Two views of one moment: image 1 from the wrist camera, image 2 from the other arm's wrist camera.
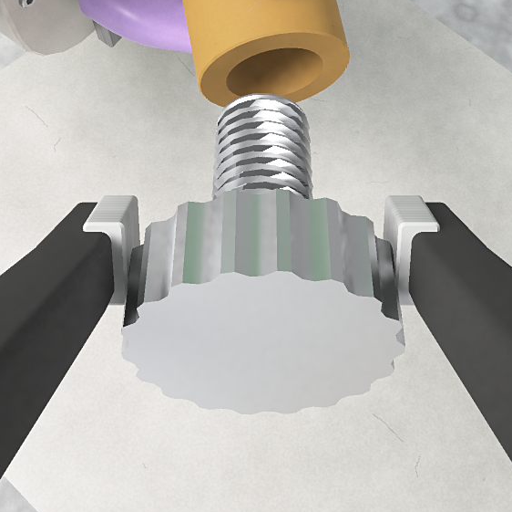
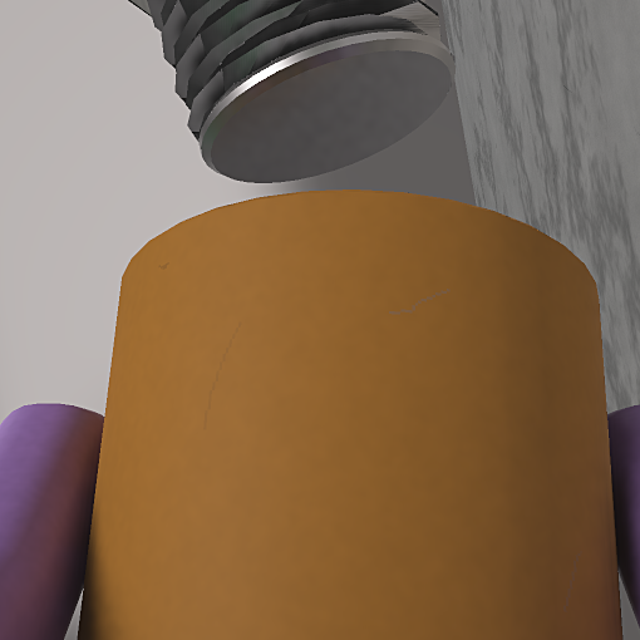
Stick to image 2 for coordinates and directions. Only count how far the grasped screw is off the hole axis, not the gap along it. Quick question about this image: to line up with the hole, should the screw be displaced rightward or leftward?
It should be displaced rightward.
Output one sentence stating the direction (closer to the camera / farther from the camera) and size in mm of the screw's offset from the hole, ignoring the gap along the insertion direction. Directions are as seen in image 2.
The screw is 5.1 mm closer to the camera.
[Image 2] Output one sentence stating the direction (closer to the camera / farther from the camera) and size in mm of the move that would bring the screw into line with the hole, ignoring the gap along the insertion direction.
Move it 5.1 mm farther from the camera.
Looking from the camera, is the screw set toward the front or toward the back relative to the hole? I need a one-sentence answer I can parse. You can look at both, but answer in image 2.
It is set toward the front.
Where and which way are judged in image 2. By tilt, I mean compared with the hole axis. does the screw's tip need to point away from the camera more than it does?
no
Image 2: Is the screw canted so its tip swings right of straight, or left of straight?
Right
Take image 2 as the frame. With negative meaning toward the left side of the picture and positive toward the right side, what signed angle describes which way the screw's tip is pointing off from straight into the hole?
+21°
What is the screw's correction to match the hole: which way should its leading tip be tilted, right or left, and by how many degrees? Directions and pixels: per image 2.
Left, 21 degrees
